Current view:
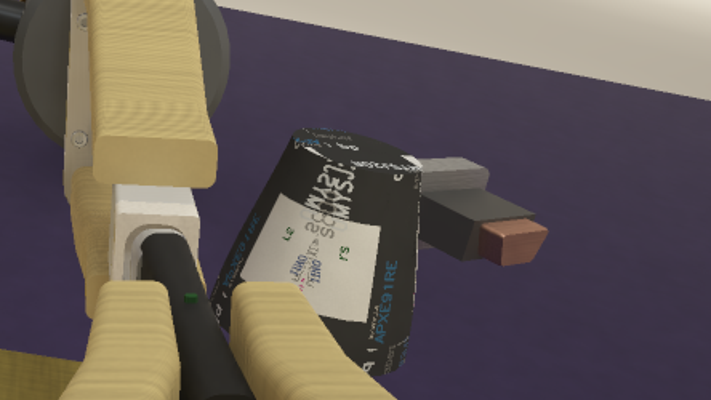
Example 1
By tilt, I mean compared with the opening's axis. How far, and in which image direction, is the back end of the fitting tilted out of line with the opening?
4° to the right
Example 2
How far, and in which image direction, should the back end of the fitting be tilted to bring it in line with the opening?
4° to the left
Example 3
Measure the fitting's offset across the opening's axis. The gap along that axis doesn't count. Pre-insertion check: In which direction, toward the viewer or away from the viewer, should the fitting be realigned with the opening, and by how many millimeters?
Away from the viewer, 4.4 mm
